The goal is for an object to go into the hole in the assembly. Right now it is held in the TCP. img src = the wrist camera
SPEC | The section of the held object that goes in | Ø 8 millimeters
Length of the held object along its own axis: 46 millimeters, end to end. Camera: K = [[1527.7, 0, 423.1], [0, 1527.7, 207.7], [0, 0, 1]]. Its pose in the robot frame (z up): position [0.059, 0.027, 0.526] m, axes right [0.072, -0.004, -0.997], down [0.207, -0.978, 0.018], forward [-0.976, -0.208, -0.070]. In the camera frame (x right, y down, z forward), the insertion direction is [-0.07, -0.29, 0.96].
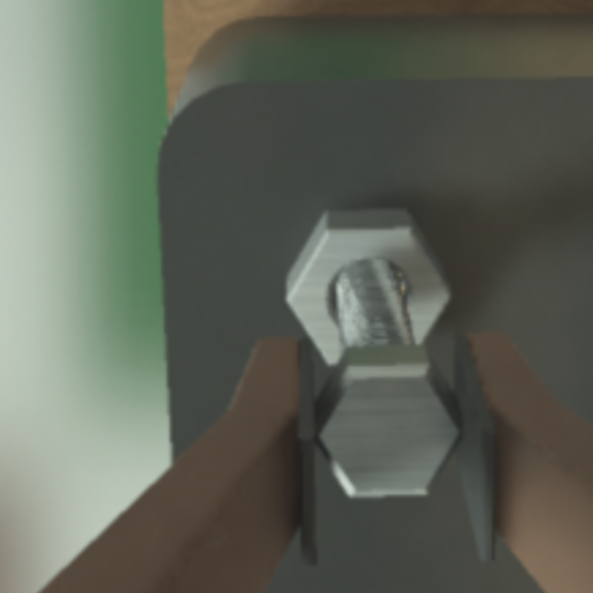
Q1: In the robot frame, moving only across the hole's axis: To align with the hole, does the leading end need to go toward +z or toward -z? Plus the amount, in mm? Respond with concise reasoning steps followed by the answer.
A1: Move to the right ≈ -0.1 mm, along [0.01, 0.10, -1.00]
Move away from the viewer ≈ 1.6 mm, along [-0.08, -0.99, -0.10]
z: -0.1 × -1.0 + 1.6 × -0.1 = -0.1 mm
Answer: -z, 0.1 mm

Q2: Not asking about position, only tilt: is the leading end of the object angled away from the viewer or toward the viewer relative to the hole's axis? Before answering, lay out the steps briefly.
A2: If it were straight, the object would be seen about 20° from end-on
It's seen about 17° from end-on
Its back end leans 20 - 17 = 3° toward the viewer, so its leading end points away from the viewer
Answer: Away

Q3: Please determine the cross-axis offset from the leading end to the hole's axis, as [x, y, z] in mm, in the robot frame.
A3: [-0.1, -1.6, 0.0]

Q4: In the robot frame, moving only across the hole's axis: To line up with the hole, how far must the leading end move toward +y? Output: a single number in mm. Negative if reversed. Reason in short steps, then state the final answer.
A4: Move to the right ≈ -0.1 mm, along [0.01, 0.10, -1.00]
Move away from the viewer ≈ 1.6 mm, along [-0.08, -0.99, -0.10]
y: -0.1 × 0.1 + 1.6 × -0.99 = -1.6 mm
Answer: -1.6

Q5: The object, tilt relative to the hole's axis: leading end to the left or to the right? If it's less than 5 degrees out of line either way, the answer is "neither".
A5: neither

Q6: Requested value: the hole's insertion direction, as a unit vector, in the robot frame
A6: [-1.00, 0.08, 0.00]

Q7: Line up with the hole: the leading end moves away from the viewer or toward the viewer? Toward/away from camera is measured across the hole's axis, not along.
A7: Away

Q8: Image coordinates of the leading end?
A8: [369, 287]

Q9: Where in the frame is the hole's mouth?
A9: [369, 298]

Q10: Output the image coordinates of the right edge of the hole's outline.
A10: [407, 294]

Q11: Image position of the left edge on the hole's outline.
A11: [332, 303]

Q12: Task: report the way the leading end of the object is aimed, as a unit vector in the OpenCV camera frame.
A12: [-0.07, -0.24, 0.97]

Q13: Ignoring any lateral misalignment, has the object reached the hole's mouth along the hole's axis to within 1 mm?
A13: Yes

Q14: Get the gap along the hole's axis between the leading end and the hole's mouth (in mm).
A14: 0.3 mm

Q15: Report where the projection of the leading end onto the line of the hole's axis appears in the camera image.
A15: [369, 299]

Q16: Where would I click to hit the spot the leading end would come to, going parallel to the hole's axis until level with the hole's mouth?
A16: [369, 286]
